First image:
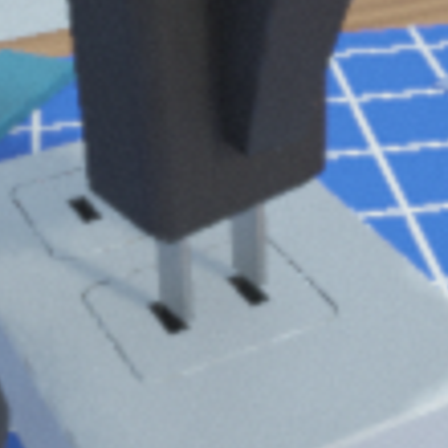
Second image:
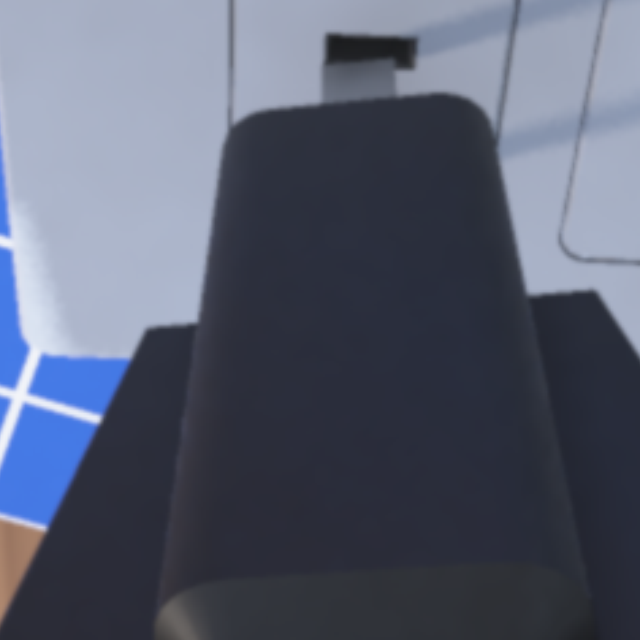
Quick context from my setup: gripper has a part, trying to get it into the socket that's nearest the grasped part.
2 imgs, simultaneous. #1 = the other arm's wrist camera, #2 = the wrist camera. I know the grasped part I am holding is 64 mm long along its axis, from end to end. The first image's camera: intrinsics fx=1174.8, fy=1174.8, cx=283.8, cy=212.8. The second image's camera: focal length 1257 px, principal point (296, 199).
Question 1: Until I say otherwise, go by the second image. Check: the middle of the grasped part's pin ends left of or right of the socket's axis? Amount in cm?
0.0 cm
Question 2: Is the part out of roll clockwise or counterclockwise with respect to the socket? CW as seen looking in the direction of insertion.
counterclockwise
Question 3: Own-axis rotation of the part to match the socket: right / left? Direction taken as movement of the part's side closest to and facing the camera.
right
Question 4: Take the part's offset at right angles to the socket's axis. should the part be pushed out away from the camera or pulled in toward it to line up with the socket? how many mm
pulled in toward the camera, 1 mm
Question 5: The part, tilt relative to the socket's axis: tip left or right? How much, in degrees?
0 degrees
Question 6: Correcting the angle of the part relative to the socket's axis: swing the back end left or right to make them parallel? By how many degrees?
0 degrees
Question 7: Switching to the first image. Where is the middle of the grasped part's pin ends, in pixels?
(214, 294)
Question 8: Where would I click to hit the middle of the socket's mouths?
(208, 302)
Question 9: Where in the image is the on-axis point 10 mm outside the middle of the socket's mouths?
(205, 245)
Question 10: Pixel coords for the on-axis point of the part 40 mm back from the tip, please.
(201, 36)
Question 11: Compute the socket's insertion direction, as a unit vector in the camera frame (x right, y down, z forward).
[0.01, 0.84, 0.55]
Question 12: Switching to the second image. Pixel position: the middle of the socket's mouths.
(365, 114)
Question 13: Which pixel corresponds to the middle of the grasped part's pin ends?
(365, 130)
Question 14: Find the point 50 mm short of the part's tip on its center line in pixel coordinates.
(383, 577)
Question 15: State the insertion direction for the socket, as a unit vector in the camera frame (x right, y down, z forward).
[0.02, -0.56, 0.83]
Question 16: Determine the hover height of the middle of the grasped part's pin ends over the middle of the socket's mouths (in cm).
0.1 cm
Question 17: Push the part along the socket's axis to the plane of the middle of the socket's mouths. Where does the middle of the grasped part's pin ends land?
(364, 123)
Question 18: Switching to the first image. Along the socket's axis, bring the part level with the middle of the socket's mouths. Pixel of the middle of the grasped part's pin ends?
(214, 300)
